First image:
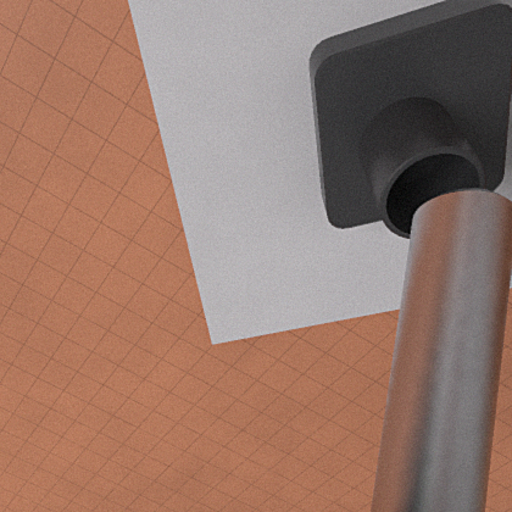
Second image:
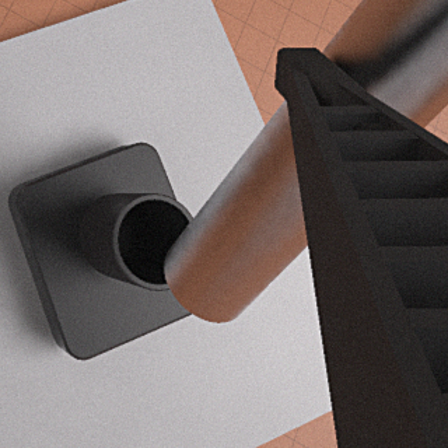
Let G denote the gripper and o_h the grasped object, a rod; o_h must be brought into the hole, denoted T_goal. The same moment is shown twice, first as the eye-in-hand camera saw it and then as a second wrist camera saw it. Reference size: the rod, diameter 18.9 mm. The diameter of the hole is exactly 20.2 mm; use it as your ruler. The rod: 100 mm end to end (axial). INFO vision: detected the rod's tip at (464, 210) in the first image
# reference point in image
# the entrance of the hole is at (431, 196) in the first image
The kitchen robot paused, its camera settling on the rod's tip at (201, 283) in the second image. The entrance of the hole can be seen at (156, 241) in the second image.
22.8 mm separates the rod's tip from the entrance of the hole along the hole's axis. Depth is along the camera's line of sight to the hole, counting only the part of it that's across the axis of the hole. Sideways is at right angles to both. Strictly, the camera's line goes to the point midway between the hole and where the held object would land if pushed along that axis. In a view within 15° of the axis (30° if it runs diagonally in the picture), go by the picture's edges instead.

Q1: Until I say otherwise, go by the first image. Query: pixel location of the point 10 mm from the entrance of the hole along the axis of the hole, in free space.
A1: (442, 216)
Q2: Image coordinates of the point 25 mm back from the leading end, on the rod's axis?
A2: (450, 320)
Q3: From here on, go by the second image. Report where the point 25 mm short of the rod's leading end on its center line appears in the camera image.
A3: (253, 224)
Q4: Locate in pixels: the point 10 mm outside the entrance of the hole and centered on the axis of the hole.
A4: (171, 243)
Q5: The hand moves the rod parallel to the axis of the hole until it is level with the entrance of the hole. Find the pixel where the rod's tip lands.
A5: (164, 274)
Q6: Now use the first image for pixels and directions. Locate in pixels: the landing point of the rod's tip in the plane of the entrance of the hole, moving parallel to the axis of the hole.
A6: (438, 163)
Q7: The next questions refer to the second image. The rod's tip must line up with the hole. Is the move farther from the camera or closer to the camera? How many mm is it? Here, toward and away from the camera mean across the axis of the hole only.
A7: 2.8 mm closer
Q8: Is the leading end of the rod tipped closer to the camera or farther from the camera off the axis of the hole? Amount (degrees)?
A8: 1 deg closer
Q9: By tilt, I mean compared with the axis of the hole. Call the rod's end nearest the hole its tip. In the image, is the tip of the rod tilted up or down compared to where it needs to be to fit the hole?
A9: down
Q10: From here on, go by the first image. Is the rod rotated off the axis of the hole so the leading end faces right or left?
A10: Right
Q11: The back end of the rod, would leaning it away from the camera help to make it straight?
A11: No
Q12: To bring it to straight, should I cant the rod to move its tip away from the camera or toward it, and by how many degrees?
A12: Tip away from the camera, 20°
